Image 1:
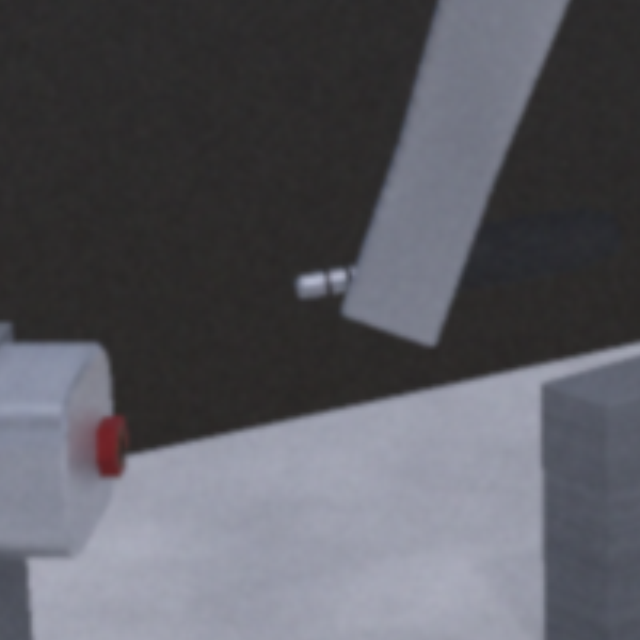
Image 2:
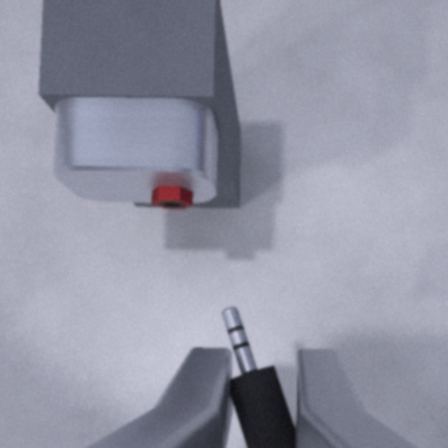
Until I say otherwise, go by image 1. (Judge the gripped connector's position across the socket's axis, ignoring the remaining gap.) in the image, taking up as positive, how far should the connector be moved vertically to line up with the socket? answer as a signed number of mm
-26 mm

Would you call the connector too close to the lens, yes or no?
No

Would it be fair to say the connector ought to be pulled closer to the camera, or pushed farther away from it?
pulled

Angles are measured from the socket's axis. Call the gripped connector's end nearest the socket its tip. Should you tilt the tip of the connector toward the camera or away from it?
away

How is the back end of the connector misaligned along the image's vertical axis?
Tilted up

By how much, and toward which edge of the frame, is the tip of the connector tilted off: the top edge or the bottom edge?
10° toward the bottom edge
